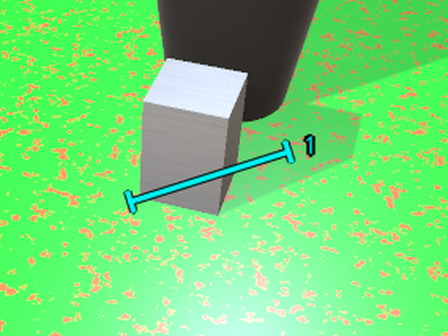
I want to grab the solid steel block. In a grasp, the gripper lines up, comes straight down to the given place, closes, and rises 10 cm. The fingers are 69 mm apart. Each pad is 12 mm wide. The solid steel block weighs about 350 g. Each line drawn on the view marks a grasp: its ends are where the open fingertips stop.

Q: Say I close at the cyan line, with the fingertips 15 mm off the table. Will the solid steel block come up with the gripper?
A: No.
